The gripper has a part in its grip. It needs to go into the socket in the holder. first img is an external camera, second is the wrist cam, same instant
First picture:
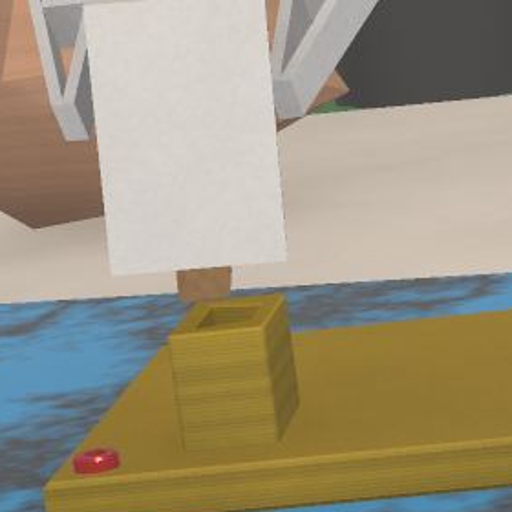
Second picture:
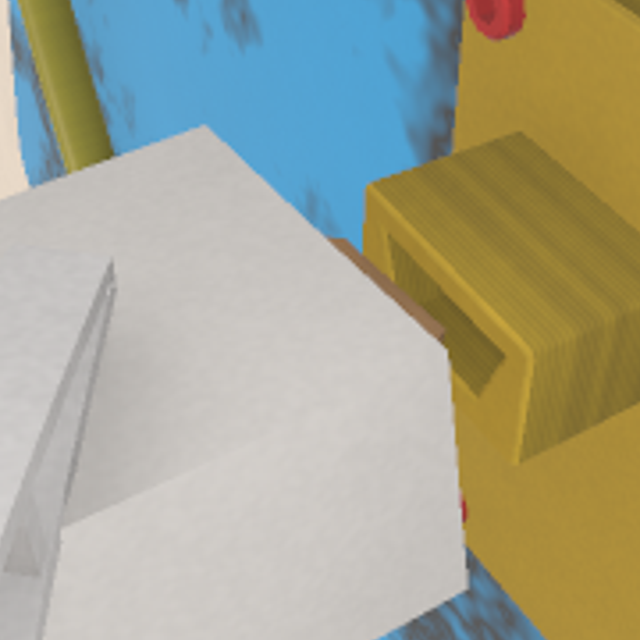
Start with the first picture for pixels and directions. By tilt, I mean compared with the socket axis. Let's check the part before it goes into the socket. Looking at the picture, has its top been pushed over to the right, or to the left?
Right
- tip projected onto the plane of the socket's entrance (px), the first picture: (210, 316)
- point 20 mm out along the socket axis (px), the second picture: (177, 428)
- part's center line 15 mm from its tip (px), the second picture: (200, 400)
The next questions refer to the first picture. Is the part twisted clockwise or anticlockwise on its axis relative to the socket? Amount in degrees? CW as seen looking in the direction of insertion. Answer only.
8° anticlockwise
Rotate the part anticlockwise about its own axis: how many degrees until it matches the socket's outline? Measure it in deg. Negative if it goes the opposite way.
-8
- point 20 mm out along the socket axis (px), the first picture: (203, 149)
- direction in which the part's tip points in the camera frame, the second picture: [0.81, -0.34, 0.48]
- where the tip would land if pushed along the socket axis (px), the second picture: (433, 298)
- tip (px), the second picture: (396, 313)
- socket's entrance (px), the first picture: (227, 313)
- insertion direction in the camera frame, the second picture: [0.81, -0.30, 0.51]
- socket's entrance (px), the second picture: (435, 323)
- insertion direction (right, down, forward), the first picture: [0.13, 0.96, 0.26]
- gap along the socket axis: 3.0 mm
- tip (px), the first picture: (206, 291)
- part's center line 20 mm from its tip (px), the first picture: (190, 125)
